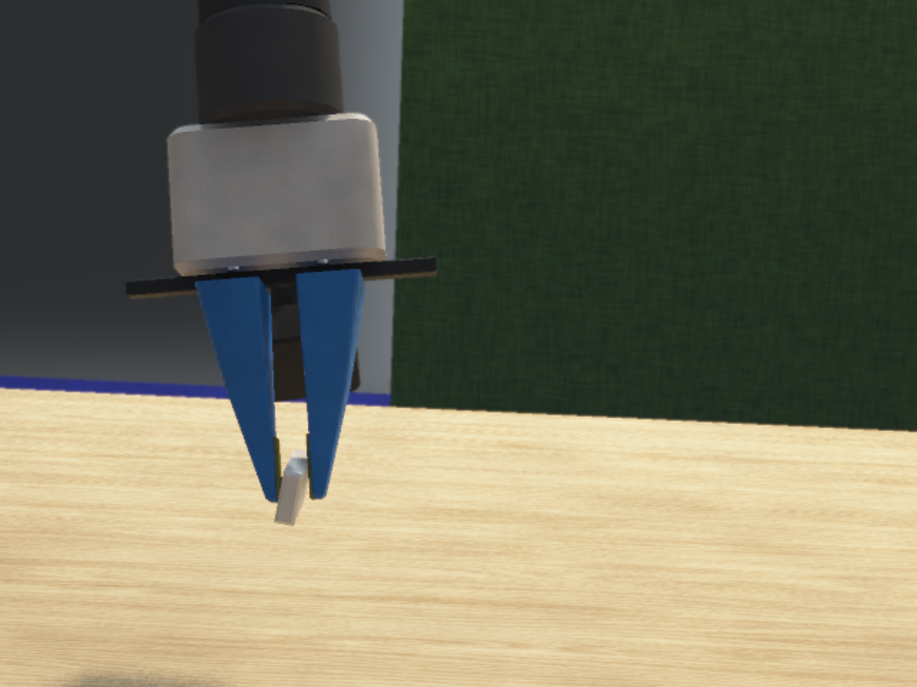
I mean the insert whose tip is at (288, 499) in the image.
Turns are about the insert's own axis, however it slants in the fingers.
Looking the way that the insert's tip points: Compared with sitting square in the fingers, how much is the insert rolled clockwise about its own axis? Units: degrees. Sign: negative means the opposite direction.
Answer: -16
